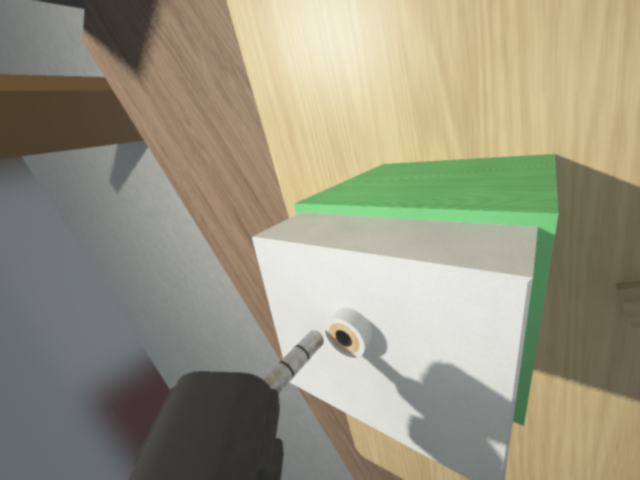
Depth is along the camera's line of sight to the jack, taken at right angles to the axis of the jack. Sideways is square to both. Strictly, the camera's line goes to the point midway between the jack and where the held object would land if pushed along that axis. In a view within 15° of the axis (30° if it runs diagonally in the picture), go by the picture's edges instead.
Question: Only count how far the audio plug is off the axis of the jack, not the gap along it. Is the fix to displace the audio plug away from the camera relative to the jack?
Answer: No
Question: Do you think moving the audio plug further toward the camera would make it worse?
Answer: No
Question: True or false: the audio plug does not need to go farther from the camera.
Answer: True
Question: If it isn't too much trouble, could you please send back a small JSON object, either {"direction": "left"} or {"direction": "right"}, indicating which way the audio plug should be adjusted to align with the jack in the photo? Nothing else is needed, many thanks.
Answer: {"direction": "right"}
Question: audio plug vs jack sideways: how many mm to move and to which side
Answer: 6.8 mm, right
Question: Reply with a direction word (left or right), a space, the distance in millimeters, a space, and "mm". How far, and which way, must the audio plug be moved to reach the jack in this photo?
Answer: right 6.8 mm
